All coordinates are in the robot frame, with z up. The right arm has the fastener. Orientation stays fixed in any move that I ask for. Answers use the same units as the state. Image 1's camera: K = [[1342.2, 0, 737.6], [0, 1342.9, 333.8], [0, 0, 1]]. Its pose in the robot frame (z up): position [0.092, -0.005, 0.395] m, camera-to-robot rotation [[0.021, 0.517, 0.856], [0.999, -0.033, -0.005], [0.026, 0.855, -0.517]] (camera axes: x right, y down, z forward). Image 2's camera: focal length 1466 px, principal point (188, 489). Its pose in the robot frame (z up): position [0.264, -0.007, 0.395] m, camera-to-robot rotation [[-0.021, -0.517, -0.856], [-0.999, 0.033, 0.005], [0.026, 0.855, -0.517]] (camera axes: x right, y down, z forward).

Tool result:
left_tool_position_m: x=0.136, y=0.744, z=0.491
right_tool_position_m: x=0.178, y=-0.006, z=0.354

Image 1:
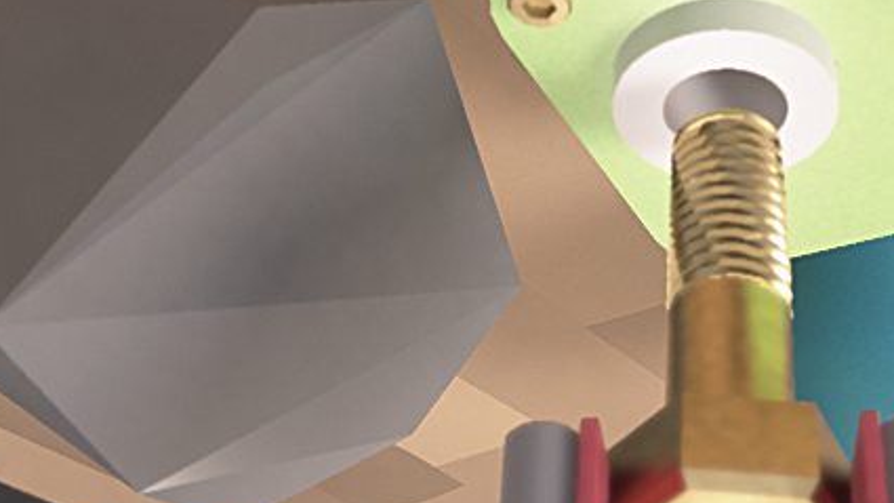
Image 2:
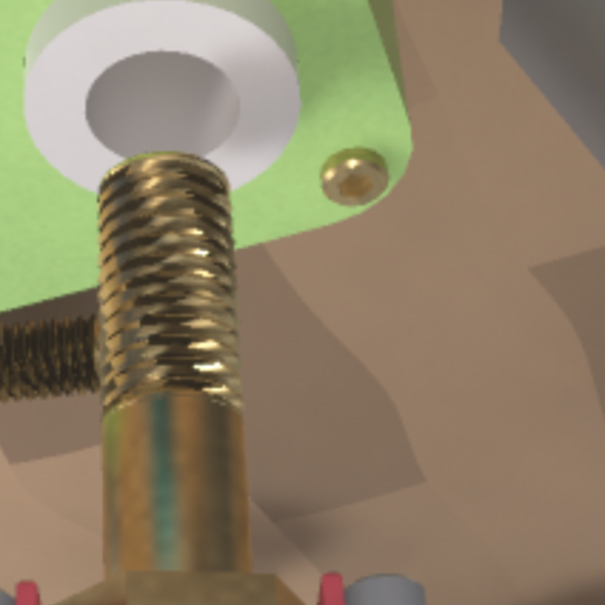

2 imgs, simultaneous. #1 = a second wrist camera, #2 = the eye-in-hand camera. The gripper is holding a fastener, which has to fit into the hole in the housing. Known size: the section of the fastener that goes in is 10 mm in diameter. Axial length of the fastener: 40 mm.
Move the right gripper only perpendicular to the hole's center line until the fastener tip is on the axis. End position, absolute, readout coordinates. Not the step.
x=0.180, y=-0.006, z=0.354
